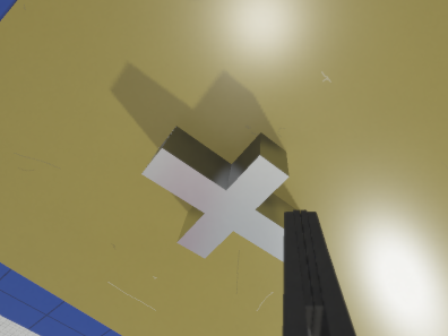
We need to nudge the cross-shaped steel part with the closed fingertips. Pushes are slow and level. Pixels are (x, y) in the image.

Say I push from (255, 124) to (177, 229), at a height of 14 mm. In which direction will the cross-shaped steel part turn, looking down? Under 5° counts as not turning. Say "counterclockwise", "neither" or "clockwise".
counterclockwise
